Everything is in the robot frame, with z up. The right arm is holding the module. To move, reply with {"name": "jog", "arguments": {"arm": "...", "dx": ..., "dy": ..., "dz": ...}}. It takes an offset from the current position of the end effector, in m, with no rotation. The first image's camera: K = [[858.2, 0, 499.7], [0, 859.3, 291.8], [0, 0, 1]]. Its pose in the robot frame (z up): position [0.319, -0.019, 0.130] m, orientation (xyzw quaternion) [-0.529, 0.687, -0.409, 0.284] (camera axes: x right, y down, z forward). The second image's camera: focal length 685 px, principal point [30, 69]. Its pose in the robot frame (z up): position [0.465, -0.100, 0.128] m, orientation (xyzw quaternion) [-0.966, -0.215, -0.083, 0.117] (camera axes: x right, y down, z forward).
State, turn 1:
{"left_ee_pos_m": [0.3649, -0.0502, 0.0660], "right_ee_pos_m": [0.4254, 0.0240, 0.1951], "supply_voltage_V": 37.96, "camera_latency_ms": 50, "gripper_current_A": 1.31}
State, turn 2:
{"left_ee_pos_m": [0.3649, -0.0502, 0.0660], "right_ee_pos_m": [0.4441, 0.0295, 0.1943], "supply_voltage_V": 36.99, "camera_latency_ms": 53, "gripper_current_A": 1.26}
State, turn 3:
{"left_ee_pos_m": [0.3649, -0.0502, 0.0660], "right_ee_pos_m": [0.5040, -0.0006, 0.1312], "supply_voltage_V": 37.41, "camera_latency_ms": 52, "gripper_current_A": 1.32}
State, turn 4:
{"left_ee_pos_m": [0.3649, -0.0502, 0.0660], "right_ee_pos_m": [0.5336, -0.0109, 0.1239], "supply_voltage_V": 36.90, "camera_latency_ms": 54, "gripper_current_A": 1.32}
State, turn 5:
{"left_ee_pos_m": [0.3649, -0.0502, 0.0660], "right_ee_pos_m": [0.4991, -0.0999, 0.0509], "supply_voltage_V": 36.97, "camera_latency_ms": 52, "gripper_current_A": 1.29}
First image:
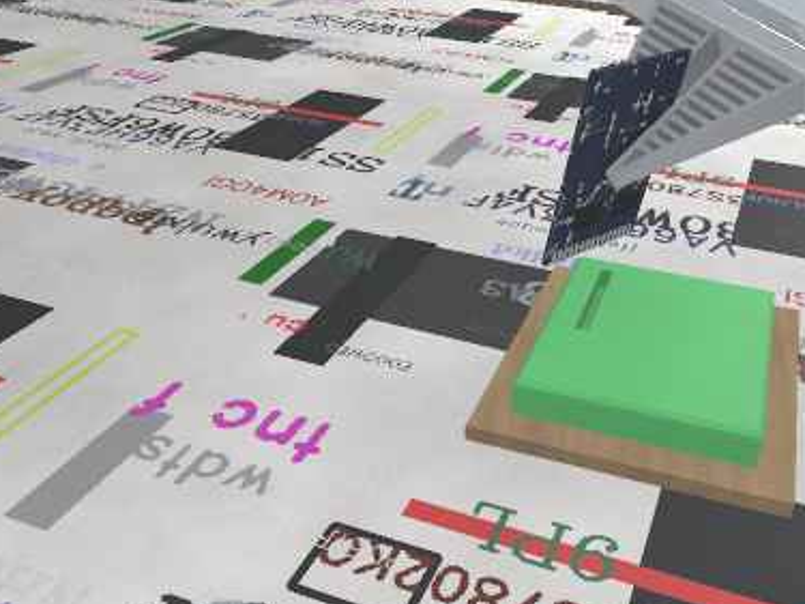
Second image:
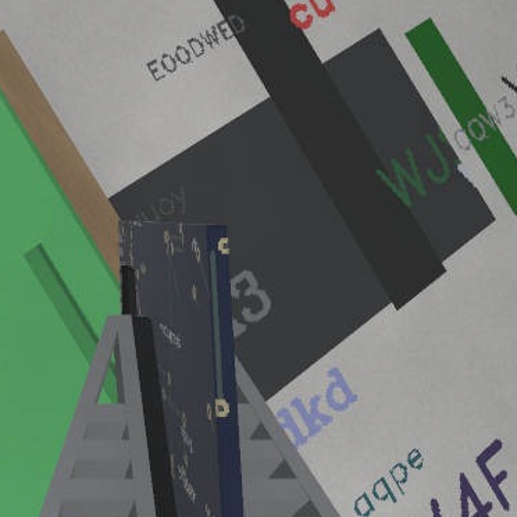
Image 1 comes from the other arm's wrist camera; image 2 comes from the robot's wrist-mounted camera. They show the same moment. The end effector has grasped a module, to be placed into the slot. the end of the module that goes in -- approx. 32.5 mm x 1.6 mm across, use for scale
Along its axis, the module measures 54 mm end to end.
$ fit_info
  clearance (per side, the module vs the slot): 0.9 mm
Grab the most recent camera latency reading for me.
52 ms

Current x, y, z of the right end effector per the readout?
[0.4991, -0.0999, 0.0509]
